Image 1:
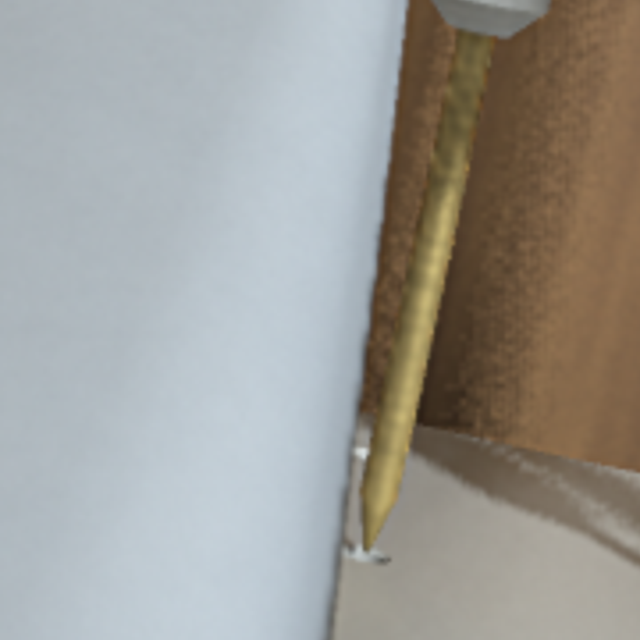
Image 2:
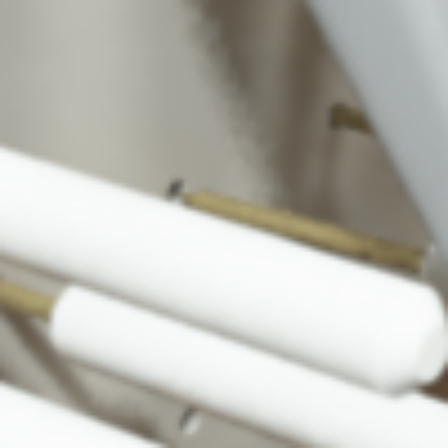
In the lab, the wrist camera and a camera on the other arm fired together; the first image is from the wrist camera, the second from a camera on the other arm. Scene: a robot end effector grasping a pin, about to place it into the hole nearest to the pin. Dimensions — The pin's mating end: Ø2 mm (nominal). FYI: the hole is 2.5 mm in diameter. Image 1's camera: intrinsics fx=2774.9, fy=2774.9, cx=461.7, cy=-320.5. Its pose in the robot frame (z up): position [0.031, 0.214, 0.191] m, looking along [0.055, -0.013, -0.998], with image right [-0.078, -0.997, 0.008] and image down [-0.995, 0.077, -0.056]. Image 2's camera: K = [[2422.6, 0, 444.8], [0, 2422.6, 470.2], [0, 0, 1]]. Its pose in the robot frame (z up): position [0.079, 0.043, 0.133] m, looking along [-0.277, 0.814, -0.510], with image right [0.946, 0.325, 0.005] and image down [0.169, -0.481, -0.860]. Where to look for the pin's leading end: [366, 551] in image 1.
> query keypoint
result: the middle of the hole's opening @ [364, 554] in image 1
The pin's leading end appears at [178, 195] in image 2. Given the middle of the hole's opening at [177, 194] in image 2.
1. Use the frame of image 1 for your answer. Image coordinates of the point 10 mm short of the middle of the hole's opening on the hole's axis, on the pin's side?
[405, 363]
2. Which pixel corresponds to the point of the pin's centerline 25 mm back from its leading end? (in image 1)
[467, 78]
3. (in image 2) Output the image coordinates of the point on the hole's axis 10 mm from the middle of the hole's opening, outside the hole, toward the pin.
[265, 223]
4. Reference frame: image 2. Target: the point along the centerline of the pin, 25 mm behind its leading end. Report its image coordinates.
[407, 257]
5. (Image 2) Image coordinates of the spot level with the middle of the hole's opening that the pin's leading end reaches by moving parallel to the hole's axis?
[176, 194]
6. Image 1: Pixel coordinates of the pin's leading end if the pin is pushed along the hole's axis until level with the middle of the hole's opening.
[365, 554]
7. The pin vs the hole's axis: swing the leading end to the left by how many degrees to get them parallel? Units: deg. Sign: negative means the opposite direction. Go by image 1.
0
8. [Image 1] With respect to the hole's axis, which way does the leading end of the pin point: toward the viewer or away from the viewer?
Away
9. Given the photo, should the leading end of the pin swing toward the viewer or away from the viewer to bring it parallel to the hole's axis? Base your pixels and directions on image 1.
Toward
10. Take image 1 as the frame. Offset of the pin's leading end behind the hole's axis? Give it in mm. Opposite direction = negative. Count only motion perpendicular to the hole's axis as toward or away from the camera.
-0.1
